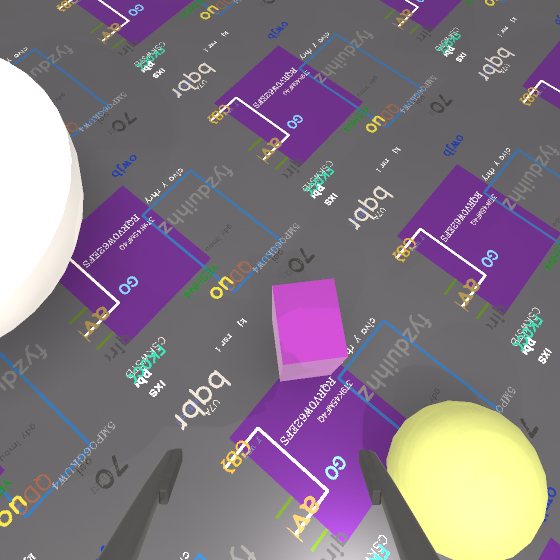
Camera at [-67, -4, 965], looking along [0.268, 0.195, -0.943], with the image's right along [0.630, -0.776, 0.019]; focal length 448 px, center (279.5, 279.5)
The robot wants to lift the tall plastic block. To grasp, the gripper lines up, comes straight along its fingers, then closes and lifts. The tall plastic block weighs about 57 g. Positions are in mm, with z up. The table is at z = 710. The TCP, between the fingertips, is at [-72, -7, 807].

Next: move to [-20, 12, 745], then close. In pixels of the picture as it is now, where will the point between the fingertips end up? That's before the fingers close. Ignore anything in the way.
[307, 337]

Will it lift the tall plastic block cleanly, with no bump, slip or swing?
Yes

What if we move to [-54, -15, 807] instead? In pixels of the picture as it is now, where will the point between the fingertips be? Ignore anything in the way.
[322, 426]

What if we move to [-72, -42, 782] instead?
[345, 517]
